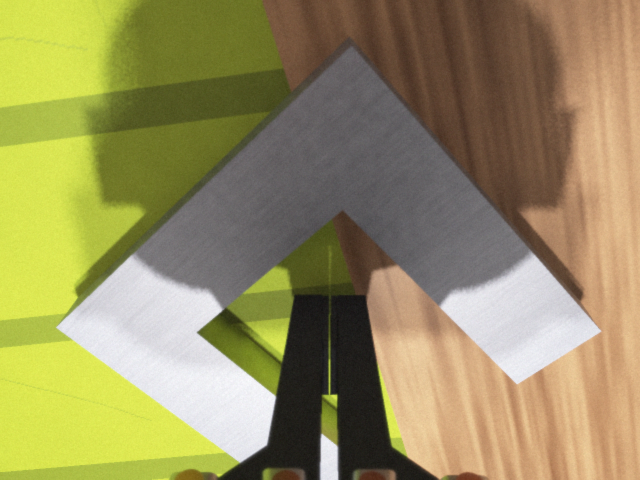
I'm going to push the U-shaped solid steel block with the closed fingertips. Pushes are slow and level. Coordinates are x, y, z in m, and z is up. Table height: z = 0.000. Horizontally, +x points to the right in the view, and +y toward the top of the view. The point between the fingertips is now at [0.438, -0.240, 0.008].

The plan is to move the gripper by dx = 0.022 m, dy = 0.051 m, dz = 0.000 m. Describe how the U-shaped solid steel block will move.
It slides, and turns counterclockwise by about 15° (seen from above).

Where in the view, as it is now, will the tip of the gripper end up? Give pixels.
[435, 121]

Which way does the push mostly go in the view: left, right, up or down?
up

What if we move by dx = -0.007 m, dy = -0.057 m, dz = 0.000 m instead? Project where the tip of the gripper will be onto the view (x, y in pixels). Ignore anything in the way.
[304, 478]
